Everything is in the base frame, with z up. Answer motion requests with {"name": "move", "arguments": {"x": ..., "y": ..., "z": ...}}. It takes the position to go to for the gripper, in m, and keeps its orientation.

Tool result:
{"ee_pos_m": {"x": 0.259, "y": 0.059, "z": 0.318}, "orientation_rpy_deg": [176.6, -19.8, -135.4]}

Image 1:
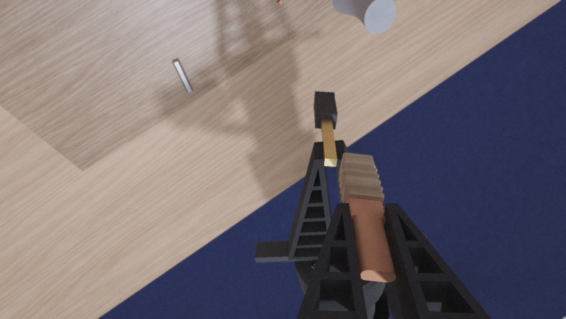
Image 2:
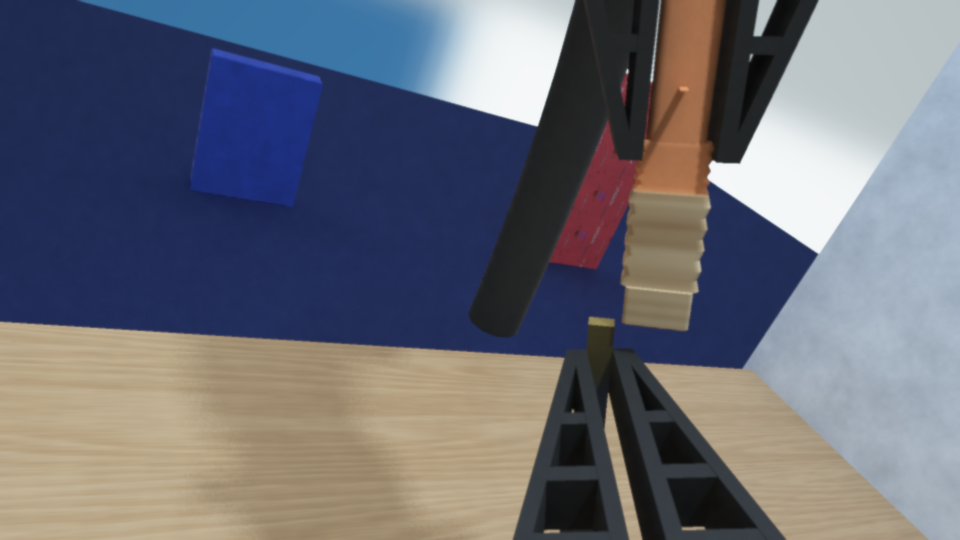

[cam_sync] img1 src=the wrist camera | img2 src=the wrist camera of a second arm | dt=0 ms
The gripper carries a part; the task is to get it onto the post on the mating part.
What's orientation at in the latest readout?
[176.6, -19.8, -135.4]
